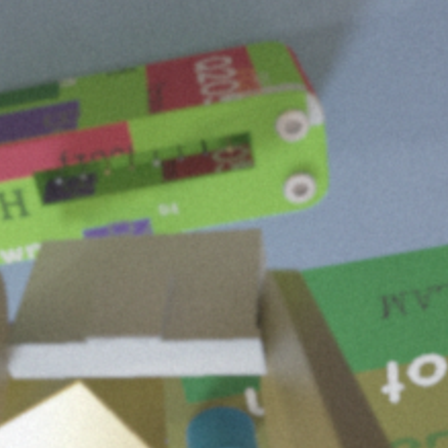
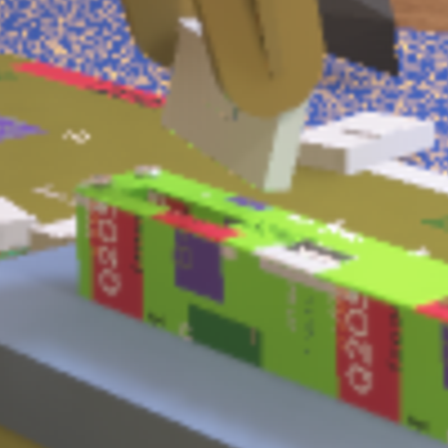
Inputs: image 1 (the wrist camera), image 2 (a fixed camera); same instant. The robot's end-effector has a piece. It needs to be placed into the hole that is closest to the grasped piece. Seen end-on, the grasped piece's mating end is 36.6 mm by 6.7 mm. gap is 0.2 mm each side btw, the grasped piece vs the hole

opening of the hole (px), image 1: (144, 169)
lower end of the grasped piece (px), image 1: (152, 248)
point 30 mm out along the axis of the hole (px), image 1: (149, 276)
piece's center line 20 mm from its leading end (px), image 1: (132, 344)
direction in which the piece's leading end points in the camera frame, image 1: [0.14, -0.65, 0.75]
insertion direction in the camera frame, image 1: [-0.04, -0.51, 0.86]
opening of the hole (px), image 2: (183, 206)
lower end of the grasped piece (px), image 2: (223, 157)
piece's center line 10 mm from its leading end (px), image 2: (233, 112)
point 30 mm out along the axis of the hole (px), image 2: (179, 63)
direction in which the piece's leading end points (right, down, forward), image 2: [-0.21, 0.95, 0.24]
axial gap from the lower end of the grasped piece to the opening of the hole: 0.88 cm
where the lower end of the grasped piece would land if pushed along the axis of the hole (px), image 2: (224, 198)
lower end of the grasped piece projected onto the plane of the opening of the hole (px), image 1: (150, 219)
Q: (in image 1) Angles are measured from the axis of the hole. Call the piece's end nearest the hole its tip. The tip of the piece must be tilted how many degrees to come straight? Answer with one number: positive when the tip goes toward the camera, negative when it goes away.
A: -10°
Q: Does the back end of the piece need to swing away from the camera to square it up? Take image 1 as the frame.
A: No
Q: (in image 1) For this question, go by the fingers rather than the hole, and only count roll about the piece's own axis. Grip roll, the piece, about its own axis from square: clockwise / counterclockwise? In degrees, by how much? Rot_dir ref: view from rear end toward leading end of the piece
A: counterclockwise, 12 degrees
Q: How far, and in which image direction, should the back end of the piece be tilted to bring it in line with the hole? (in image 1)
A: 11° to the right
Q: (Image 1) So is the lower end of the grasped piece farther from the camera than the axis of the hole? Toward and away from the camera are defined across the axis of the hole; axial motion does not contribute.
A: yes
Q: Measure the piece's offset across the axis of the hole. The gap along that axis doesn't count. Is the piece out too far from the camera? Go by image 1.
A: Yes
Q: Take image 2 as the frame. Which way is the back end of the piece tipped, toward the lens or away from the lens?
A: Toward the lens
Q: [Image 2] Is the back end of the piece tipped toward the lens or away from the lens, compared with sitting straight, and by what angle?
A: Toward the lens, 5°
